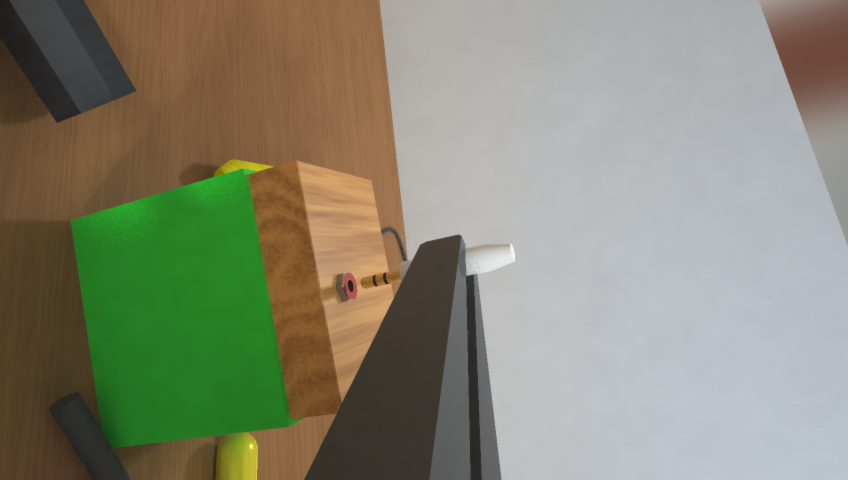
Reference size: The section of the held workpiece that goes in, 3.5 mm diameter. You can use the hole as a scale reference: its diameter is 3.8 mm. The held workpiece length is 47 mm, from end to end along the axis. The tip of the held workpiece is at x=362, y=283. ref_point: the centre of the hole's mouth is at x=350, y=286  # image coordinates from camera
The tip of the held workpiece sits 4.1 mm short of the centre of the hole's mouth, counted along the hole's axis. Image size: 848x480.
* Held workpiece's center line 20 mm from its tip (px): x=423, y=270
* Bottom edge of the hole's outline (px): x=351, y=292
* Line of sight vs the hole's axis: 63°
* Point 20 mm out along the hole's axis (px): x=410, y=273
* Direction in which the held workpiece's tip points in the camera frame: [-0.93, 0.21, 0.31]
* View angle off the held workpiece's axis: 64°
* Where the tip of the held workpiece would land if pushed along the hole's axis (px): x=350, y=285
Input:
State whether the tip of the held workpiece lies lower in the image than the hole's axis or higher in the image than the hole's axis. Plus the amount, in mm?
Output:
0 mm
